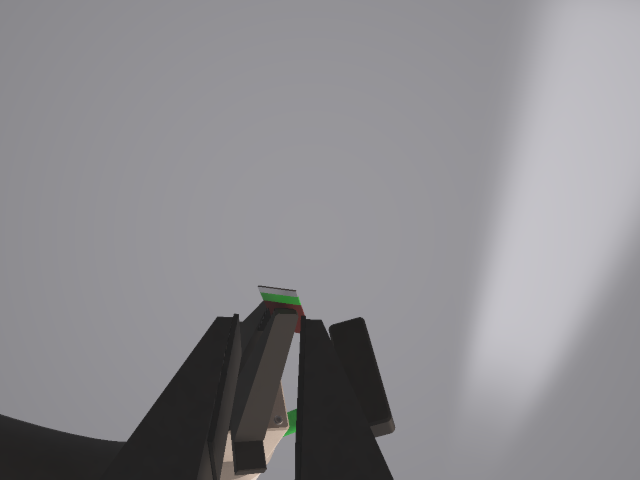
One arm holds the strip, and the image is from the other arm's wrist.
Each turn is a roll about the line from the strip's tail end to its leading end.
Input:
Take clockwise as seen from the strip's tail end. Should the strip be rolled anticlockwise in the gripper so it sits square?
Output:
No
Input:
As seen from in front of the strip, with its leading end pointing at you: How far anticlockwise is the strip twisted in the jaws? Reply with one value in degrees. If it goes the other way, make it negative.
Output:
-28
